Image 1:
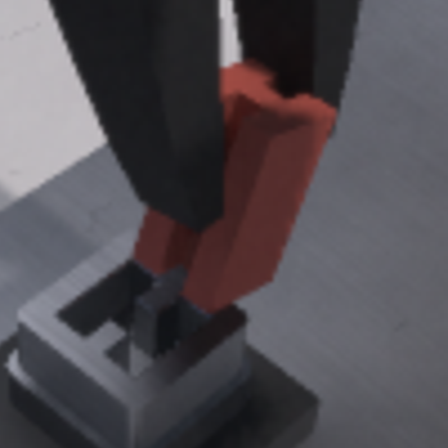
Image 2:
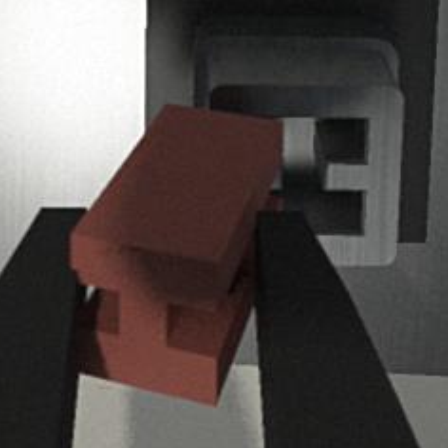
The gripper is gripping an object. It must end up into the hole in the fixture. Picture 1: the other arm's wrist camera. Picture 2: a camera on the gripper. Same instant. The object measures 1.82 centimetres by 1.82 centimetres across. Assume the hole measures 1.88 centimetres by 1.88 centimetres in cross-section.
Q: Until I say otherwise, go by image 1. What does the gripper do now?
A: Swing the object's tail end 11 degrees to the left and 13 degrees nearer to the camera, pivoting on its tip. Move the object 11.3 mm to the left and 7.4 mm nearer to the camera. Then slide it straight in.
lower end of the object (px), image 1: (202, 269)
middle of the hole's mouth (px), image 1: (133, 315)
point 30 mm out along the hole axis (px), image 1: (141, 198)
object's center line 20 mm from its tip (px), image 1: (234, 177)
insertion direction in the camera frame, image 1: [-0.02, 0.50, 0.86]
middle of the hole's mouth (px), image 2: (303, 176)
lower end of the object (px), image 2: (222, 169)
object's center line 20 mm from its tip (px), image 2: (183, 242)
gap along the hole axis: 5.6 mm
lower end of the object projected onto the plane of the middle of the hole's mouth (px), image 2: (221, 150)
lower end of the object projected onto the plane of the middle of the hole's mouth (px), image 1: (200, 289)
